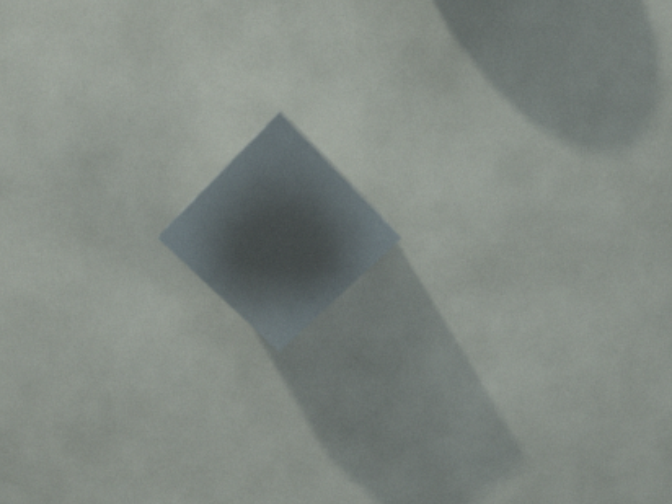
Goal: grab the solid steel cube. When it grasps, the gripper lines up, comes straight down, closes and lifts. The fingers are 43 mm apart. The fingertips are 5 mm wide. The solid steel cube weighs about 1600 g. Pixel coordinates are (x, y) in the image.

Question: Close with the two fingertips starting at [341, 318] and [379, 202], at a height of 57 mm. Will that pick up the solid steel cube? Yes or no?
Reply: No
